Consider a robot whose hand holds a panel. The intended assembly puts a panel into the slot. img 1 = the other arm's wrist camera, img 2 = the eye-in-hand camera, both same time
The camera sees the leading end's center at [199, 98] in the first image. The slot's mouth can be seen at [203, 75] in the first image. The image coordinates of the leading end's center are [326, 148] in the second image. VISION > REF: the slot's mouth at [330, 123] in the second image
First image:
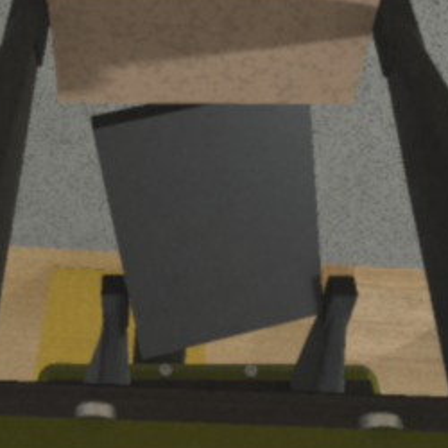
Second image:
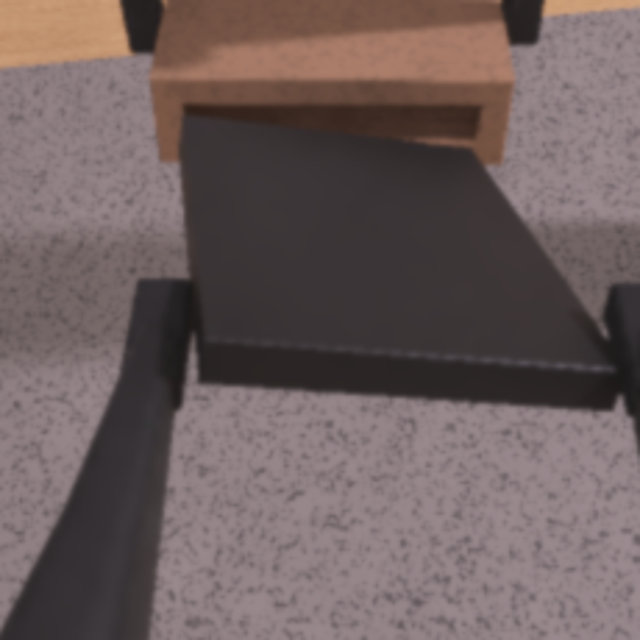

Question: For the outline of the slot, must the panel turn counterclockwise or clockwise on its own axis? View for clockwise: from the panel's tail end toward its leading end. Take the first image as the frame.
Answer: Counterclockwise
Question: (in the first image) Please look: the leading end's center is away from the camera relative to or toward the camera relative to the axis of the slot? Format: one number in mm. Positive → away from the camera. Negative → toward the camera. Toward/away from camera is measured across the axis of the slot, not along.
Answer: 0
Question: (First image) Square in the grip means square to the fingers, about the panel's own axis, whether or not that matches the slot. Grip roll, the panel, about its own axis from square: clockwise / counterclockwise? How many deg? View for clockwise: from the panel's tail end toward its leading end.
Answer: 10° clockwise
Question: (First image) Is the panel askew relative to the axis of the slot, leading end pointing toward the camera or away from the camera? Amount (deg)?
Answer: 14° away
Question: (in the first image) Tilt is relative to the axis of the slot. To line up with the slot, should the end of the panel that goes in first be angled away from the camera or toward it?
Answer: toward
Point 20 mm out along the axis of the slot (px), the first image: [199, 129]
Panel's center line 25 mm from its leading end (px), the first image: [210, 176]
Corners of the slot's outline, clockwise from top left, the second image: [182, 105], [480, 106], [475, 141], [186, 140]
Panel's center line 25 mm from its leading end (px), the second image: [347, 199]
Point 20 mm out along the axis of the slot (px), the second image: [329, 185]
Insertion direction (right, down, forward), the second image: [0.03, -0.72, 0.69]
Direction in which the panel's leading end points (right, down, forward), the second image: [-0.12, -0.52, 0.85]
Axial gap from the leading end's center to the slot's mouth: 8 mm
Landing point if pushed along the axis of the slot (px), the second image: [327, 123]
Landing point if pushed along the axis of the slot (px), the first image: [200, 75]
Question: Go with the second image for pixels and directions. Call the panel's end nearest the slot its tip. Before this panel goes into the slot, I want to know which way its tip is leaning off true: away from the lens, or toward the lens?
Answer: Away from the lens
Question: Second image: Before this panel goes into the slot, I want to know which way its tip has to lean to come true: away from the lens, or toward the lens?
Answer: Toward the lens
